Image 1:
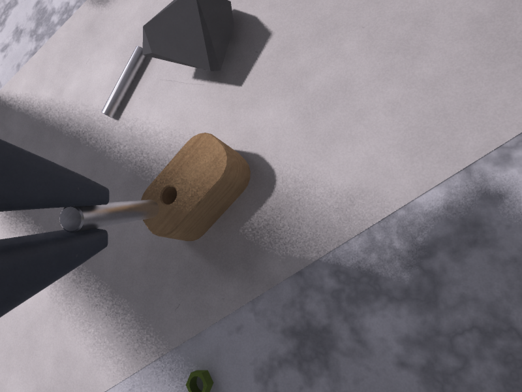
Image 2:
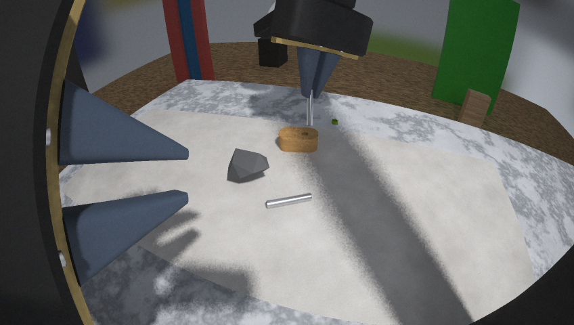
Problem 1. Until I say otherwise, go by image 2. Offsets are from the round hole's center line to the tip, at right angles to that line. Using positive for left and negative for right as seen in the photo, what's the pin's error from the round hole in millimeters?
-6.0 mm
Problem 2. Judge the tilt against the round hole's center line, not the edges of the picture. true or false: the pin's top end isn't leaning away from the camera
false
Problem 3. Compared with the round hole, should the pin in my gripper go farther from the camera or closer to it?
It should go closer to the camera.
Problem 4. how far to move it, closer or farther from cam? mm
closer, 5.3 mm
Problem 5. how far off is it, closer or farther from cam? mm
farther, 5.3 mm
